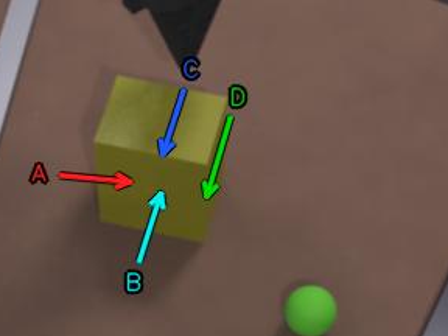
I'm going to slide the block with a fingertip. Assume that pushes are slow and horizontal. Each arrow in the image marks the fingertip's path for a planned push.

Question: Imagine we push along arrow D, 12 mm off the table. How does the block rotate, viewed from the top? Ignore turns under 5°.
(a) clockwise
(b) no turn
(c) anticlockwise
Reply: a

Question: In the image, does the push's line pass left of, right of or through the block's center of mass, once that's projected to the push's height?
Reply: Right of it

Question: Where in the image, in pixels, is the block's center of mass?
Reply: (161, 160)

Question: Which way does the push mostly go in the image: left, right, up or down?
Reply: down

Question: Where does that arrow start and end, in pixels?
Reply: From (230, 117) to (206, 196)
